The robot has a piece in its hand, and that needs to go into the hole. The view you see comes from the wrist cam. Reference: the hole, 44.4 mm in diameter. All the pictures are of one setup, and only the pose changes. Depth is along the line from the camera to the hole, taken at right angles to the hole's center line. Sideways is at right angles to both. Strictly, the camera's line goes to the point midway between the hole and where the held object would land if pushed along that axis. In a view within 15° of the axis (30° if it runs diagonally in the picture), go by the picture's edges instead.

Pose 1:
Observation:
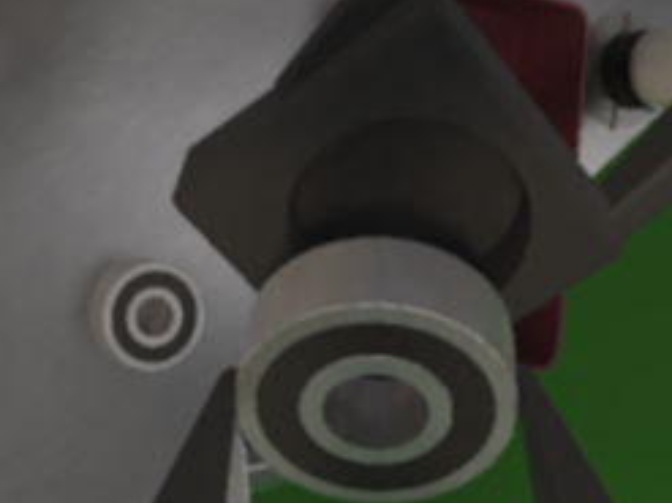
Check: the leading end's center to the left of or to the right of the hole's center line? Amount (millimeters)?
5.3 mm left
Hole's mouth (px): x=409, y=227

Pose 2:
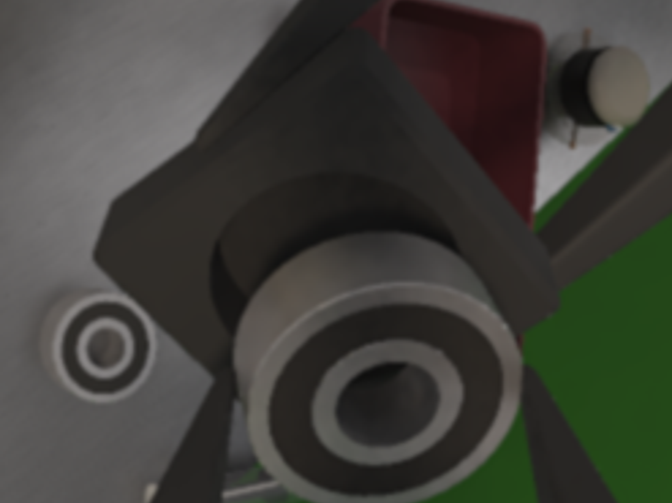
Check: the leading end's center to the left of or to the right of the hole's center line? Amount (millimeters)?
5.0 mm right
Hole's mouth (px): x=336, y=284

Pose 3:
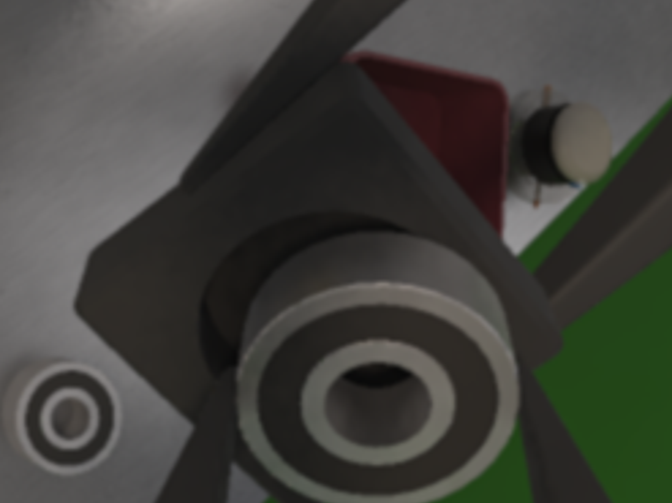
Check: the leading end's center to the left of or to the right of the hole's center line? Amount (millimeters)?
7.0 mm right
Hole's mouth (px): x=331, y=330

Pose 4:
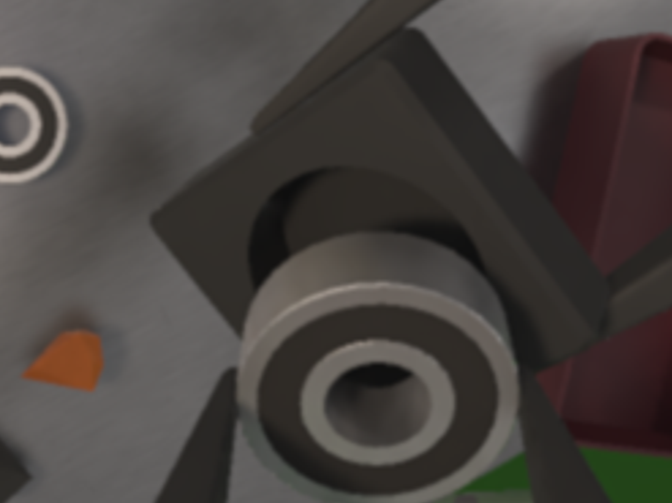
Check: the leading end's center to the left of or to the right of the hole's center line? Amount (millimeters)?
7.5 mm right
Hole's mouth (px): x=364, y=282

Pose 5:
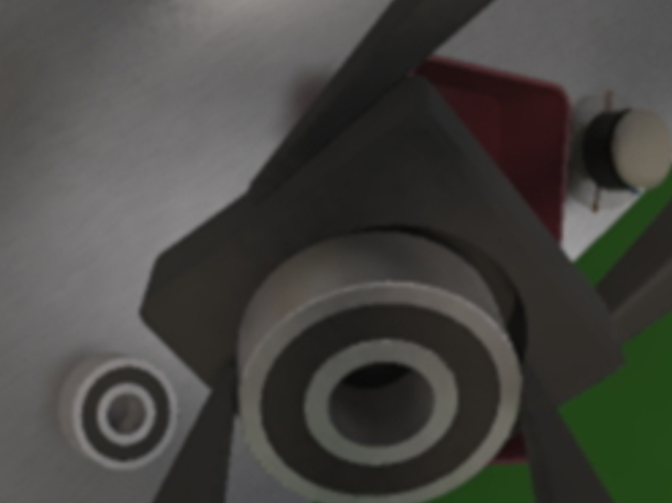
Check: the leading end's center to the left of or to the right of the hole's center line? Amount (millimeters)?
4.1 mm left
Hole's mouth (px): x=395, y=342

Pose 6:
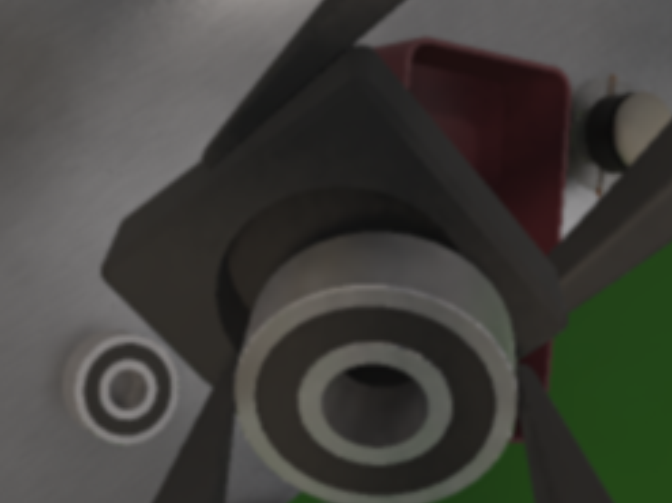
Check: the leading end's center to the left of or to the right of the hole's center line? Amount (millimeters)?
6.7 mm right
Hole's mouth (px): x=342, y=301

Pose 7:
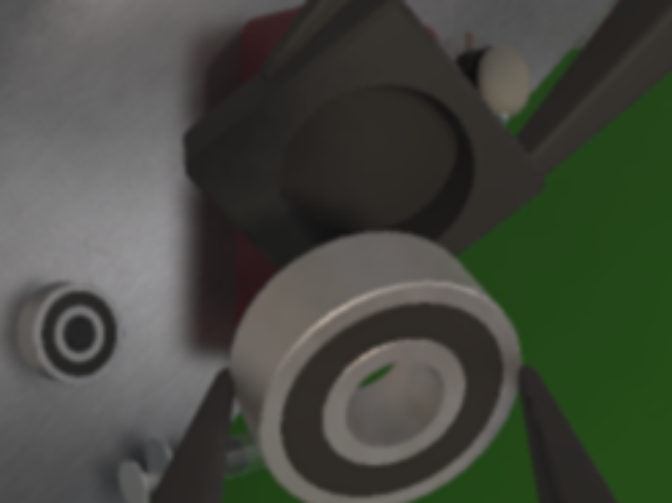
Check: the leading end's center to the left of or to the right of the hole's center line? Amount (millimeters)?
14.7 mm left
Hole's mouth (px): x=378, y=177
